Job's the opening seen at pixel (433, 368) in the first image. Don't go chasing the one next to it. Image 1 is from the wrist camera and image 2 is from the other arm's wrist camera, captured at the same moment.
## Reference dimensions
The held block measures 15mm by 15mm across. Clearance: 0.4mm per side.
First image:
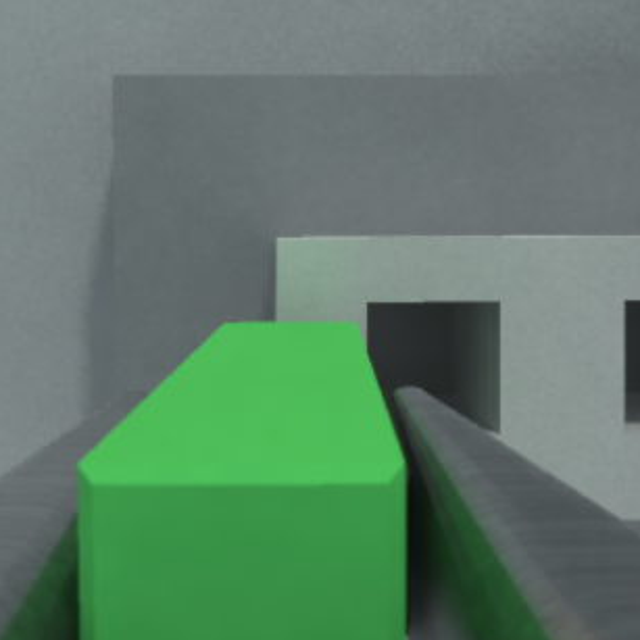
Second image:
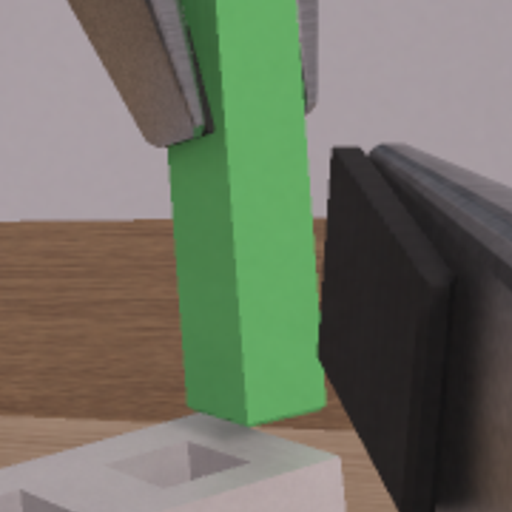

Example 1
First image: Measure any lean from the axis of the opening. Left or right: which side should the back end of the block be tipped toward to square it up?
Right

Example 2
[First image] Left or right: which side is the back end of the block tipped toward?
Left

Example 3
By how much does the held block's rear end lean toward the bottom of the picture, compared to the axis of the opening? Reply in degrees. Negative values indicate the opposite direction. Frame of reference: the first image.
0

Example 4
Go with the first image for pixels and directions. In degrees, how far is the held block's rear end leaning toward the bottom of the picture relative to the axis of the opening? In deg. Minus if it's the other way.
0

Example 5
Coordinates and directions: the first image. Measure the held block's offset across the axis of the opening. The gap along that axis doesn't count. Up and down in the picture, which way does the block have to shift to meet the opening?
Up

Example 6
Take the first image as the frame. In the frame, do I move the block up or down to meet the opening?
up
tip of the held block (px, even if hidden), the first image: (291, 386)
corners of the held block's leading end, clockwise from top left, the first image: (232, 329), (348, 328), (349, 444), (233, 444)
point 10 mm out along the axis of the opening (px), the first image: (445, 377)
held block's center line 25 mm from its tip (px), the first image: (284, 419)
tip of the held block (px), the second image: (256, 410)
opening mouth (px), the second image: (175, 463)
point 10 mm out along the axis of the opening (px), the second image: (168, 398)
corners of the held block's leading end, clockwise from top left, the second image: (194, 410), (262, 394), (318, 410), (249, 427)
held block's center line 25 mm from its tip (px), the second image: (244, 250)
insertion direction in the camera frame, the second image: [0.12, 0.99, 0.06]
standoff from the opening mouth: 3.9 mm
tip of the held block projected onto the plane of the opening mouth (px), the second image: (258, 435)
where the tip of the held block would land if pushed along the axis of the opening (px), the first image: (290, 382)

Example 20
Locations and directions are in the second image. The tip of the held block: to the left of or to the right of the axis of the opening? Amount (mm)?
12.8 mm right

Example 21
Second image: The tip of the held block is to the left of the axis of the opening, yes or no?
no
